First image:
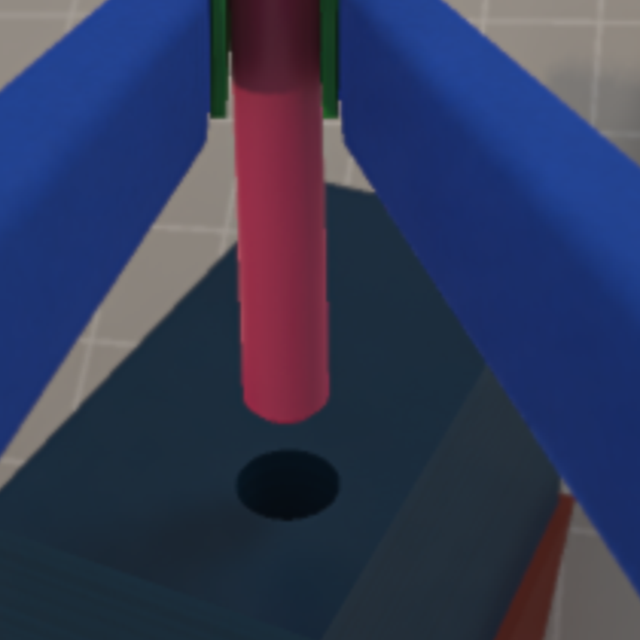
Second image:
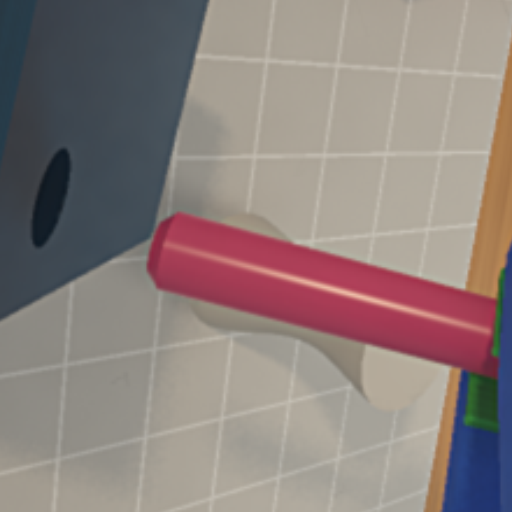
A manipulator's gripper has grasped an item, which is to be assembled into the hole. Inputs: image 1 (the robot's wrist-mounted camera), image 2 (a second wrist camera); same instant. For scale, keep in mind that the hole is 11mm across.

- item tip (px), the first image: (286, 405)
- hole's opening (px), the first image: (287, 483)
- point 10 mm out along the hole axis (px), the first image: (285, 400)
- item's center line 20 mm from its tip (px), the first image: (281, 226)
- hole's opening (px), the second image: (51, 198)
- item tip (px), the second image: (155, 246)
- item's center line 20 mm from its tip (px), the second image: (343, 297)
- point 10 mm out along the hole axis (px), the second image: (147, 224)
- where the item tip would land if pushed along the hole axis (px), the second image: (39, 215)
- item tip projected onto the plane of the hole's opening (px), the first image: (289, 506)
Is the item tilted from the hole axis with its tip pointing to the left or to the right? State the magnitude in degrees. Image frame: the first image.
0°
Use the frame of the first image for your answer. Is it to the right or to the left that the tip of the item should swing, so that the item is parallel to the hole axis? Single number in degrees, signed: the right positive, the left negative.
0
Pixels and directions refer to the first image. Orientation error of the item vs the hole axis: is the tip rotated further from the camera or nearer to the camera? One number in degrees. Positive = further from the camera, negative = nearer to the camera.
0
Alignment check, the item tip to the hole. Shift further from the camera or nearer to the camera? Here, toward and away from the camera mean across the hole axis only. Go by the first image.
further
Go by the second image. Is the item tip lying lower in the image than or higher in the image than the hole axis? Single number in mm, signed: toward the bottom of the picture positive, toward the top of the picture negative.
2.1
